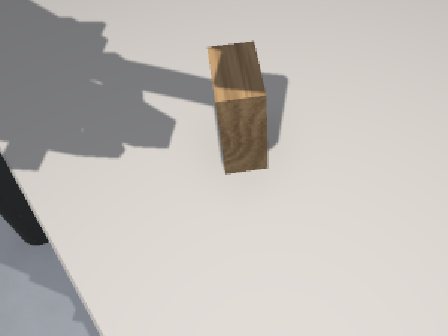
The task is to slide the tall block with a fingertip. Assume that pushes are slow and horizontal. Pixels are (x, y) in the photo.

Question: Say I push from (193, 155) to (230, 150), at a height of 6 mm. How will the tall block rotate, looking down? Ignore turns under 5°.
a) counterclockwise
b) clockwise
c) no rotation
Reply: a
